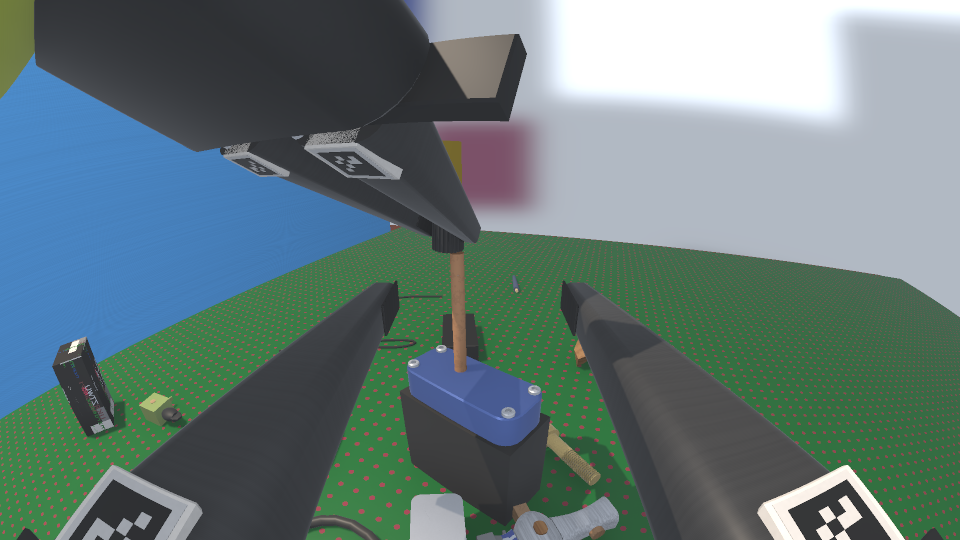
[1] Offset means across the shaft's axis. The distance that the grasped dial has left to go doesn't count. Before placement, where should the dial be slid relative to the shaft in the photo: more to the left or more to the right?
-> It should be slid more to the right.
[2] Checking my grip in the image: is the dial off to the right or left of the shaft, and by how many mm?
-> Left, 4.1 mm
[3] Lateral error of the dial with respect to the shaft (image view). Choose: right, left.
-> Left
